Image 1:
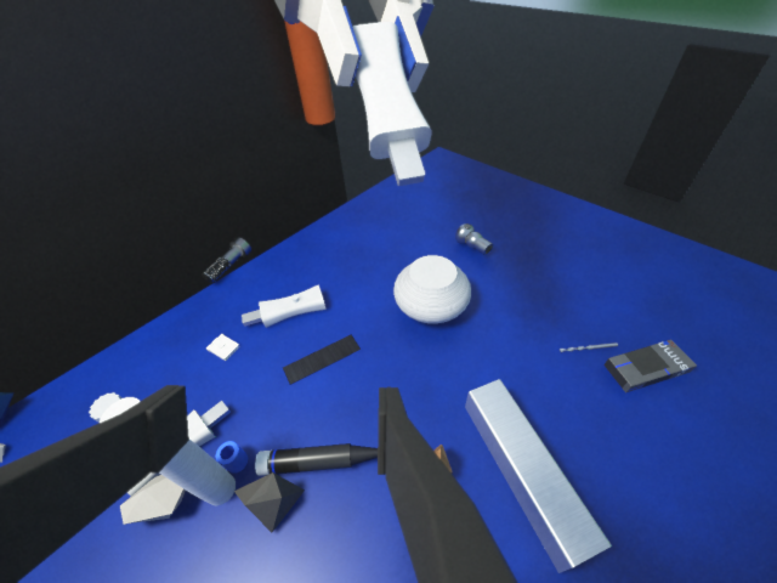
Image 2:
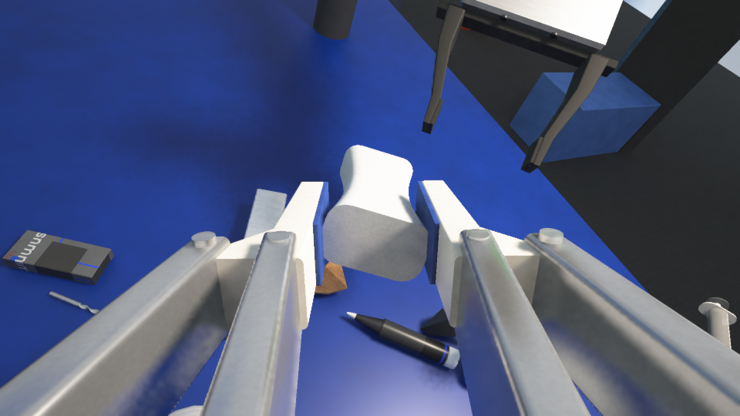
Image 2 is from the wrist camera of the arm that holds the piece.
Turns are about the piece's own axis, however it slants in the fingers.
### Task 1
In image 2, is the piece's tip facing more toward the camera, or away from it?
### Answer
away

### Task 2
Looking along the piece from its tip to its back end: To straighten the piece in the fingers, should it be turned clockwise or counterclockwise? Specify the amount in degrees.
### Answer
clockwise, 17 deg

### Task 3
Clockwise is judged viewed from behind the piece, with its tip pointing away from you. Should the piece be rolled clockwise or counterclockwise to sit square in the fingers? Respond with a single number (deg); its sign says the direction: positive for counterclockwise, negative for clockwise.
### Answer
+17

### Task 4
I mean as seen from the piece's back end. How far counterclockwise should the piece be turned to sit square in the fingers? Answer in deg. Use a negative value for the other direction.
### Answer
+17
